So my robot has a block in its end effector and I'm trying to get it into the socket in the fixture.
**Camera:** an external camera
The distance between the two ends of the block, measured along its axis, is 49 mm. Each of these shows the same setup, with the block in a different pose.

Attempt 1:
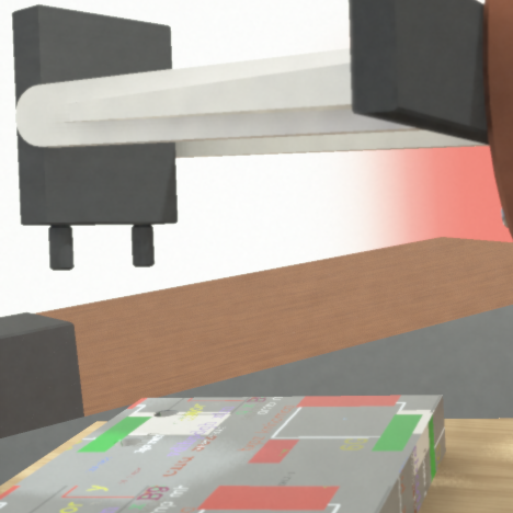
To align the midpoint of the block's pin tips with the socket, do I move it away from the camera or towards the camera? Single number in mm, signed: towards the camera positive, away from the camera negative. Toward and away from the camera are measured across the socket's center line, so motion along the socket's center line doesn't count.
7.2
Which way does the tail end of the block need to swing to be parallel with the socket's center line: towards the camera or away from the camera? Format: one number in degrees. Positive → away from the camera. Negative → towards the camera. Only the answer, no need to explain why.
-7
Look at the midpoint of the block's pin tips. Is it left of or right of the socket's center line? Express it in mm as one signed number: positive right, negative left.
-5.0
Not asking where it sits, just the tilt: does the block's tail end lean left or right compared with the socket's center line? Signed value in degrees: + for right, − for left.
4
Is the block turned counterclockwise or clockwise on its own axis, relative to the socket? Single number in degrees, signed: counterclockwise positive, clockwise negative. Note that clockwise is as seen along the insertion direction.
-30
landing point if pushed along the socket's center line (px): [120, 420]
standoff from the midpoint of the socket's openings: 31.3 mm

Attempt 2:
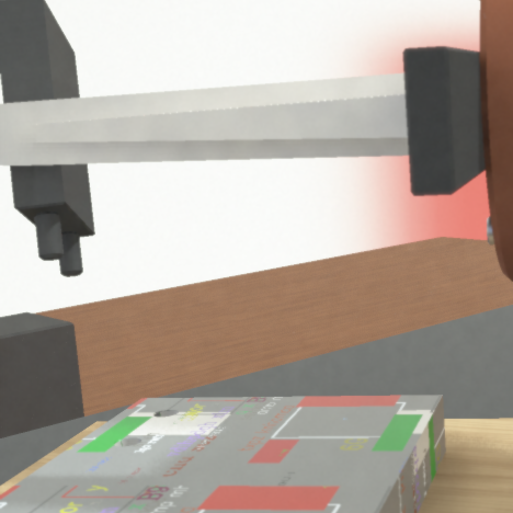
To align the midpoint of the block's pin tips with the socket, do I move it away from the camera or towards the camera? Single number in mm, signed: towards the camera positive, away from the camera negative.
4.9
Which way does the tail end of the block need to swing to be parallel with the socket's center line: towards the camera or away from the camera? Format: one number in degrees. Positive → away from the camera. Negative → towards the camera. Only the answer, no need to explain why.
-19
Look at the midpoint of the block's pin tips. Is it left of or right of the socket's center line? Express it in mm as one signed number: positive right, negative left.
-12.6
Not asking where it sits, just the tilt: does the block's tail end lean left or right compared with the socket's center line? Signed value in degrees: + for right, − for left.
0
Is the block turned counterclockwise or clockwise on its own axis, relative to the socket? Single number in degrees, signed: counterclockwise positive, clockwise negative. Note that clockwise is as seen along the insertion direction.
17
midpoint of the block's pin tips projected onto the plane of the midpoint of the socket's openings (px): [80, 429]
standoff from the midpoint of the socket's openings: 32.7 mm

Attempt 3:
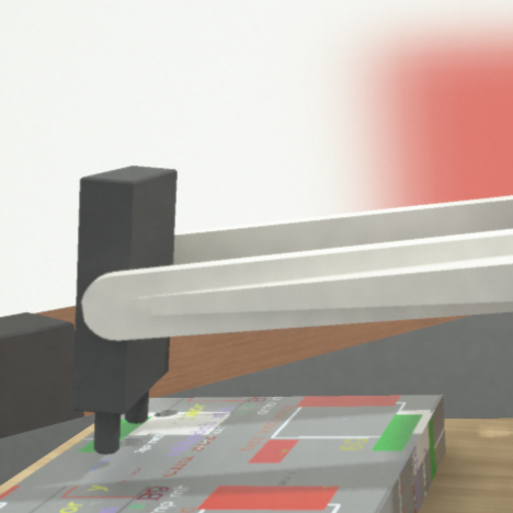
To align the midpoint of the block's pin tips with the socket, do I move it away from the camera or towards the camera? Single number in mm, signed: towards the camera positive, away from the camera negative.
-11.2
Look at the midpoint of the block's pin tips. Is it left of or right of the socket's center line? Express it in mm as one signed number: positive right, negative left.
-4.8
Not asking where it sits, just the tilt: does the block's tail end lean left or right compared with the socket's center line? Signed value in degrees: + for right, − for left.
8
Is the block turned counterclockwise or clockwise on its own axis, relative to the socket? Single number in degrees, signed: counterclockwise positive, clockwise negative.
8
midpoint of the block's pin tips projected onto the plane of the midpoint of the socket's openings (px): [123, 447]
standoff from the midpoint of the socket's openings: 2.2 mm

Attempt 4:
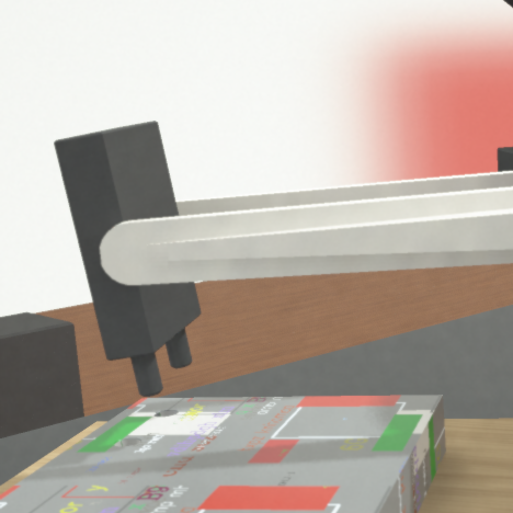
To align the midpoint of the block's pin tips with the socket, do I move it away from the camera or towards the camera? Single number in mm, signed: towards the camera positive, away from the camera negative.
-2.3
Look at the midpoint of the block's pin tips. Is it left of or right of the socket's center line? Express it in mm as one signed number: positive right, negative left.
4.8
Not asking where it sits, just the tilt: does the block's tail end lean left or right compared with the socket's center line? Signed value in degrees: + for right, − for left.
-7
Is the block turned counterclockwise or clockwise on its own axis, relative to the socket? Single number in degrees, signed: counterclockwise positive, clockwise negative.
4
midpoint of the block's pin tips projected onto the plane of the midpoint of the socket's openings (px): [172, 427]
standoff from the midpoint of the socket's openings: 9.7 mm

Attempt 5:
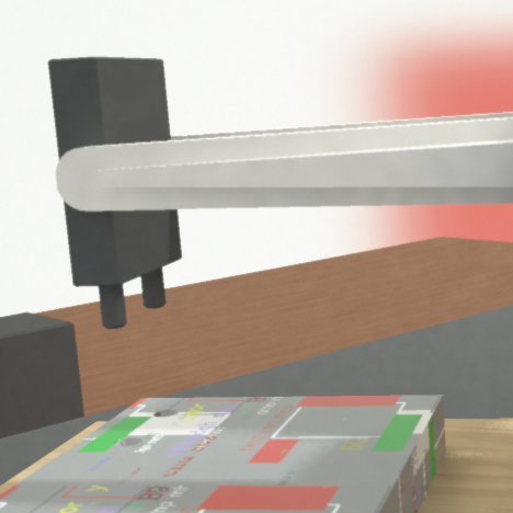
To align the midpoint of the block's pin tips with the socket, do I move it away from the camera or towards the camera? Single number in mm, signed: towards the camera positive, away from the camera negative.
0.0
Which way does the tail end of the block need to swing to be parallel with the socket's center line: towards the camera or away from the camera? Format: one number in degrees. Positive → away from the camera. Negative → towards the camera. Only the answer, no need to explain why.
0
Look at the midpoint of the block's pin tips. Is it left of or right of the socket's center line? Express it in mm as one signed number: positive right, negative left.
0.0
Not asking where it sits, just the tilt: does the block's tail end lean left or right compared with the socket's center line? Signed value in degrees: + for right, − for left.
0
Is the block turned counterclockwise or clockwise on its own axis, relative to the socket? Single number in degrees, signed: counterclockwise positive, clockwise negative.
0
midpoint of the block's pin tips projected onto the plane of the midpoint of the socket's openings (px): [147, 427]
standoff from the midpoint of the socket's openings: 22.4 mm

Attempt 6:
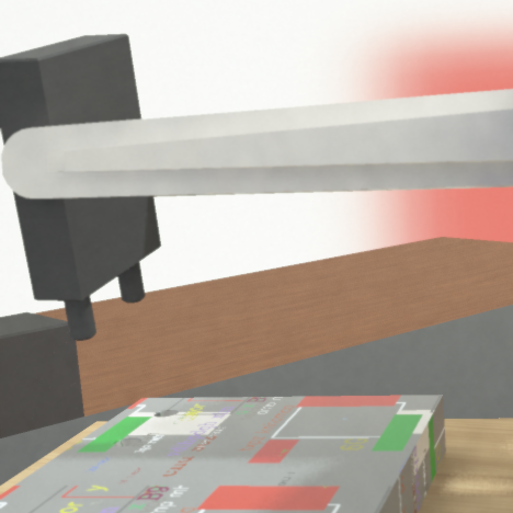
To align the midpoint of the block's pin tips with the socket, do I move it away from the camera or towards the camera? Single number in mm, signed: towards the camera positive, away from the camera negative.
-11.8
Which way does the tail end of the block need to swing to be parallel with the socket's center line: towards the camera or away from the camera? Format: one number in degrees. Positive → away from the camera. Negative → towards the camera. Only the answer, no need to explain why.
9
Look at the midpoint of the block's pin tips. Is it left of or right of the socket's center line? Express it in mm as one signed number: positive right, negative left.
-4.7
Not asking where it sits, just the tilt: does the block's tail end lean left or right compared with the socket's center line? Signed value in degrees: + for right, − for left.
-3
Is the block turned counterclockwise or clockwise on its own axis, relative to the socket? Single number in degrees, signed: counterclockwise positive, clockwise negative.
-4
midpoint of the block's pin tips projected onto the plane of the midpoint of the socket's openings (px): [124, 447]
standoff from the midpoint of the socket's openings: 24.8 mm

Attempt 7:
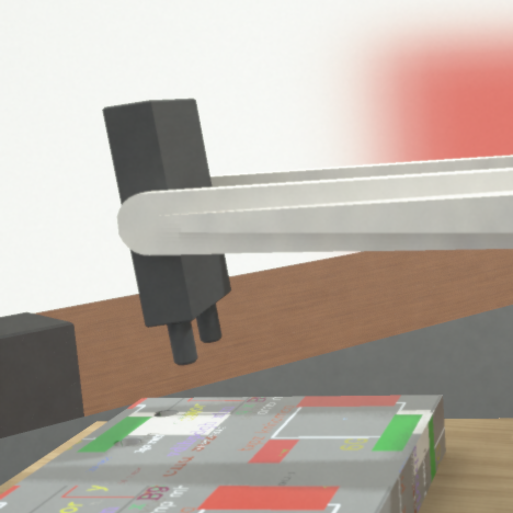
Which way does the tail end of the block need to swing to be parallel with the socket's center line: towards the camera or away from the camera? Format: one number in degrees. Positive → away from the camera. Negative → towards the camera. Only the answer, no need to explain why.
-2
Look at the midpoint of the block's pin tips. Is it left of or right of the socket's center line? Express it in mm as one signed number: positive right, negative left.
11.5
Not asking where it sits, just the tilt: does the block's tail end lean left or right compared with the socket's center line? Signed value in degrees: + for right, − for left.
-5
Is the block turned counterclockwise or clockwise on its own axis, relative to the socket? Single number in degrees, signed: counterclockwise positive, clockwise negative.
6
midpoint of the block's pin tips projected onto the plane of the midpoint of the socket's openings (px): [206, 420]
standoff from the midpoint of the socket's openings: 14.2 mm

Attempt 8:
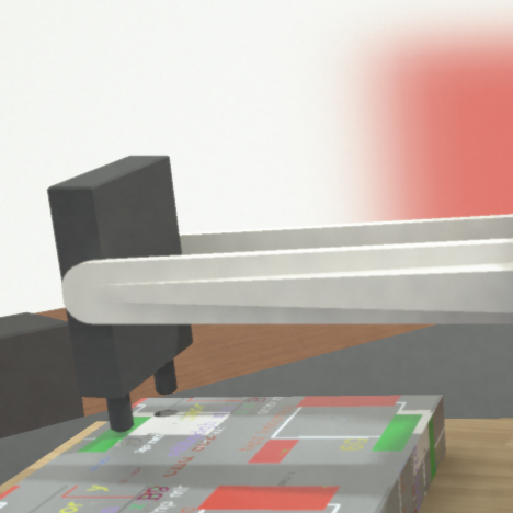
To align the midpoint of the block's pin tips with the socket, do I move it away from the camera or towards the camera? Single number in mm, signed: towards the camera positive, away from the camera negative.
5.5
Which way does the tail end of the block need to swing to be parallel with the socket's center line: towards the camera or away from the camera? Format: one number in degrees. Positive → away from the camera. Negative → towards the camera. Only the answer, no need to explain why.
7
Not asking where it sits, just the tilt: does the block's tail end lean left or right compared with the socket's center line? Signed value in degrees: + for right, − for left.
-2
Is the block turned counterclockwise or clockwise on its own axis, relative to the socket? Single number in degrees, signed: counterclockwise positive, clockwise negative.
-5
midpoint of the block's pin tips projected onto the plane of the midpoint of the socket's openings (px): [146, 419]
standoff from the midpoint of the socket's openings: 2.1 mm
